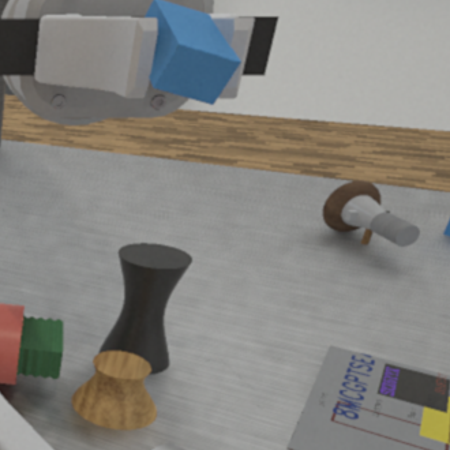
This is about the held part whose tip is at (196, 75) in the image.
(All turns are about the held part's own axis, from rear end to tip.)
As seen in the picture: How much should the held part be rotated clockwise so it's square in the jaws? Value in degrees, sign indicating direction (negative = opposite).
-16
